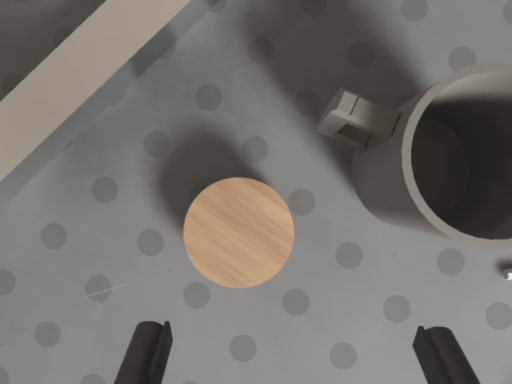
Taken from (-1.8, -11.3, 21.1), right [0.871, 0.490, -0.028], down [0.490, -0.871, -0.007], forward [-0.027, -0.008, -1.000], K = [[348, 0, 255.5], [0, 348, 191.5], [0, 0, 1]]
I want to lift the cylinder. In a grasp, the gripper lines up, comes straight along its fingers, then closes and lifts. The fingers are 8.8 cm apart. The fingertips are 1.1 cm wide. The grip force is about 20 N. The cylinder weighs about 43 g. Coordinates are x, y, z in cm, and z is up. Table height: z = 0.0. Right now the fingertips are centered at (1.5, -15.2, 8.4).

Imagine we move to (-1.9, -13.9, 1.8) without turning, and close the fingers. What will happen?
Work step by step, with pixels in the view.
Open fingertips: (162, 233) and (320, 235)
Their height above the table: 1.8 cm
Way in: clear.
The fingers overlap it by 1.3 cm from their tips.
Width at the pads: 5.8 cm
Once gripped, the pads press on it head-on.
Weight: about 43 g
Center of mass: (240, 230)
The pads can hold that.
Answer: It's held firmly, and lifts cleanly.

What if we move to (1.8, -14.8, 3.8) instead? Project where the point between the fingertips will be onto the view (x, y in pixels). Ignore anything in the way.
(295, 291)

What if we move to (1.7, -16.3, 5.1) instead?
(277, 327)

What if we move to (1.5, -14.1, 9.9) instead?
(312, 321)
